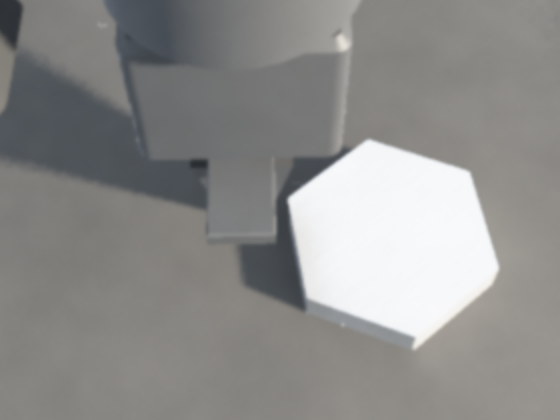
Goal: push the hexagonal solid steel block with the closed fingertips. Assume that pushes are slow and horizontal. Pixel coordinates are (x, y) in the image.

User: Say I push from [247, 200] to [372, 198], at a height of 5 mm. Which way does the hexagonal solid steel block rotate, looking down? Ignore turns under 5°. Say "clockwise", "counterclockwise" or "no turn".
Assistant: clockwise
